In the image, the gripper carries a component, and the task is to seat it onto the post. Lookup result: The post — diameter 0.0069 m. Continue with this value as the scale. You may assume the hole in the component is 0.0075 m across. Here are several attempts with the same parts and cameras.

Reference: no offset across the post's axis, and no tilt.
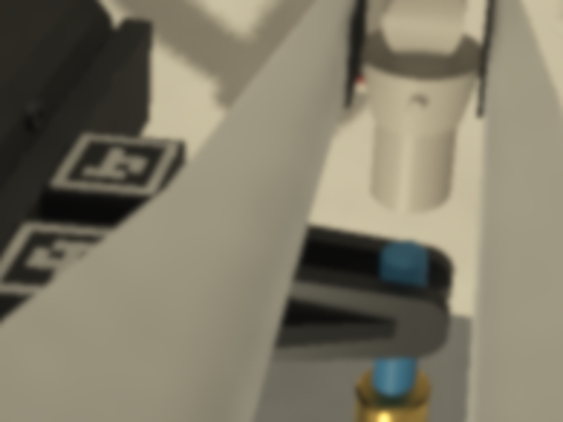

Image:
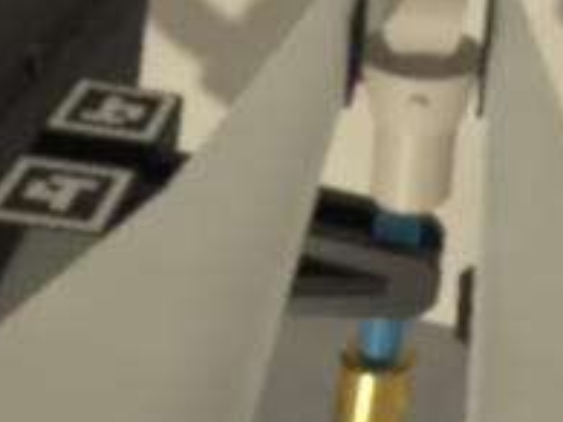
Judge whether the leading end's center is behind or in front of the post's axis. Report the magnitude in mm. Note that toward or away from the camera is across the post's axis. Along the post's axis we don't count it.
in front, 2.8 mm
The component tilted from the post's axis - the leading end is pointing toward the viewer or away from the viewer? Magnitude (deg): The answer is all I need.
away, 2.2°
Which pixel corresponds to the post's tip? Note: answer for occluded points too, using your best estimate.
(400, 207)

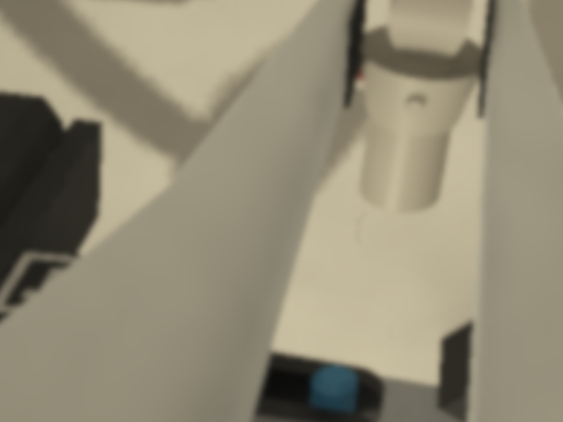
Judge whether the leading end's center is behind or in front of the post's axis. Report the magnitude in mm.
behind, 0.8 mm
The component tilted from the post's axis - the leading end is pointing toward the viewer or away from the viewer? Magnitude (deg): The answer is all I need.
toward, 0.5°
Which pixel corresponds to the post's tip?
(335, 374)

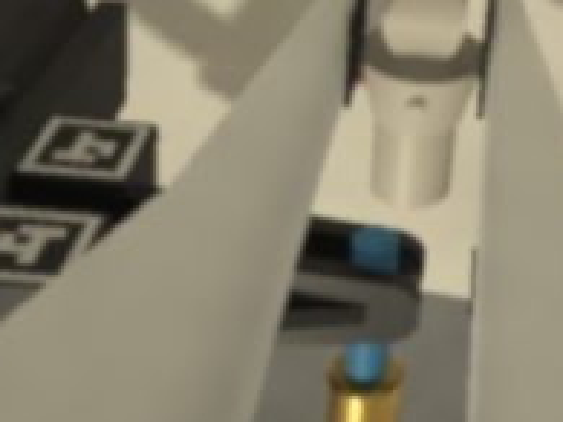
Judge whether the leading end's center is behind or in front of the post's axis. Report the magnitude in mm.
behind, 0.9 mm
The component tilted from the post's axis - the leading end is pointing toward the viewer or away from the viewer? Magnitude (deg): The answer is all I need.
away, 2.1°
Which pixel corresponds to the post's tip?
(376, 233)

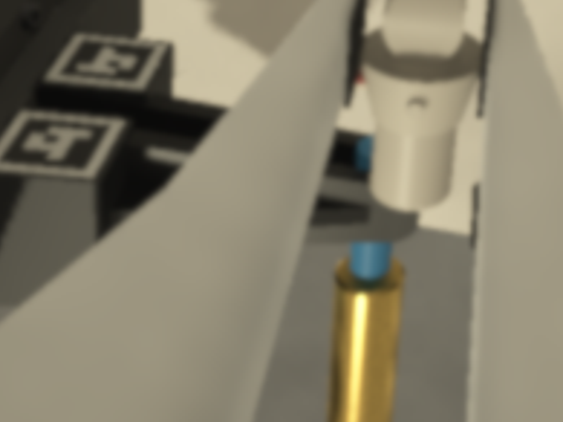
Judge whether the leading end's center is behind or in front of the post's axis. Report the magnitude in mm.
in front, 16.5 mm
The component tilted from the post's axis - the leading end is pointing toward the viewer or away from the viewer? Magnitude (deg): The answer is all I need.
0.0°
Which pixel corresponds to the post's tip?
(379, 140)

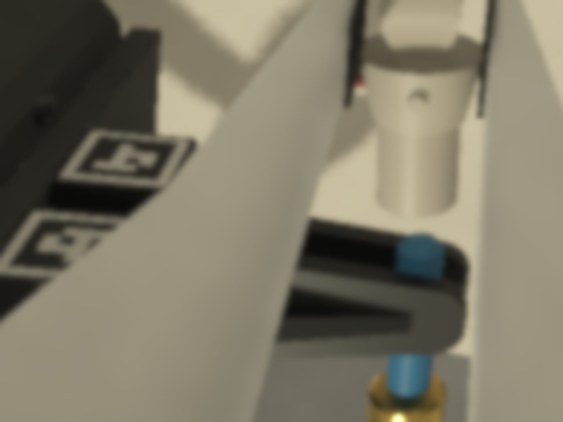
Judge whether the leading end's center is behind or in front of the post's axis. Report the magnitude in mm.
behind, 0.2 mm
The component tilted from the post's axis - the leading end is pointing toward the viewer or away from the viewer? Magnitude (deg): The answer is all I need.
toward, 1.5°
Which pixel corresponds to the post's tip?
(421, 240)

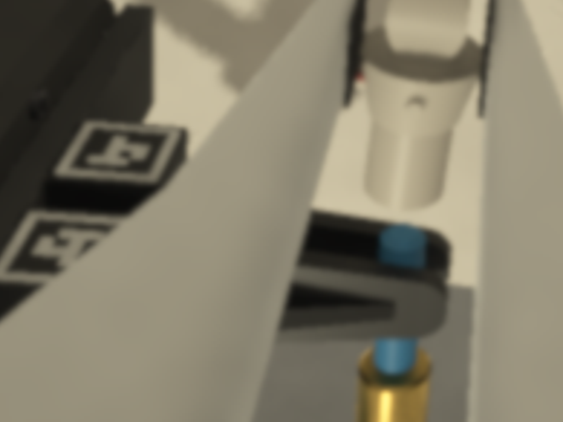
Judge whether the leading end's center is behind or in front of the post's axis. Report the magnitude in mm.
in front, 2.9 mm
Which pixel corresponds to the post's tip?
(403, 231)

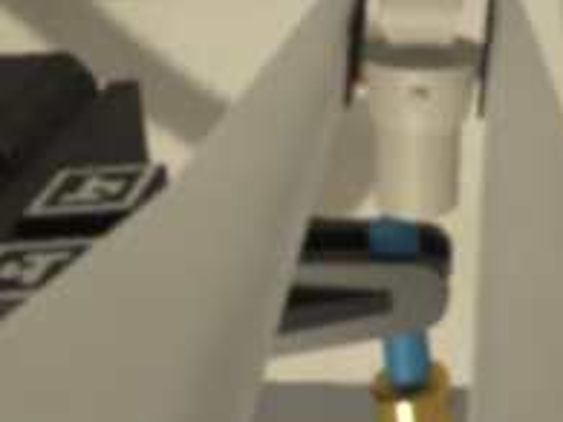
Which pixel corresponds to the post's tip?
(391, 218)
